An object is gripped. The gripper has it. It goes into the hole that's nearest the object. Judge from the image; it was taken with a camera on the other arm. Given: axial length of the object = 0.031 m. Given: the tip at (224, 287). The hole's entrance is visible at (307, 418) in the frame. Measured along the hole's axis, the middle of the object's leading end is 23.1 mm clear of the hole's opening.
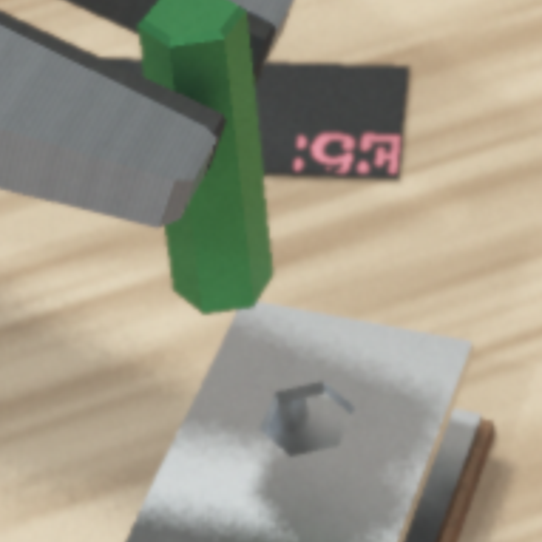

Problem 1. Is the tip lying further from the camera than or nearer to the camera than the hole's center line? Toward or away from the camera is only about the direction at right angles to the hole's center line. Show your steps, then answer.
Tip at (224, 287), hole at (307, 418)
Gap along the axis ≈ 23.1 mm
Pushed straight in, it lands at (257, 439)
Its miss has a component of 10.2 px nearer to the camera
Scale that way ≈ 7.55 px/mm
Offset = 10.2 / 7.55 = 1.4 mm
=> nearer

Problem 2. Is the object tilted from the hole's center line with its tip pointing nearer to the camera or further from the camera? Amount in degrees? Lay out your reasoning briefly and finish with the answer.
Tip at (224, 287)
30 mm back along its center line: (192, 26)
If it were straight, that would be at (172, 58)
The difference has a component of 30.6 px further from the camera
At about 7.18 px/mm, that's 30.6 / 7.18 = 4.3 mm
Its back end leans asin(4.3 / 30) = 8° that way, so its tip points nearer to the camera
=> nearer, 8 deg

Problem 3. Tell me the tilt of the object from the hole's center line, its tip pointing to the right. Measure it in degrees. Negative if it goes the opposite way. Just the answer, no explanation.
-4

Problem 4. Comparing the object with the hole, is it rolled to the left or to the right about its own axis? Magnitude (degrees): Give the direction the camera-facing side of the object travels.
left, 1 deg

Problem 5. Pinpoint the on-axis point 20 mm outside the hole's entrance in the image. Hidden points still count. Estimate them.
(281, 287)

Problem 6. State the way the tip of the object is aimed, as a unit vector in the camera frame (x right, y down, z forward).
[0.08, 0.86, 0.50]

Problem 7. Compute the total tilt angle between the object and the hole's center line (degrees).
9 deg
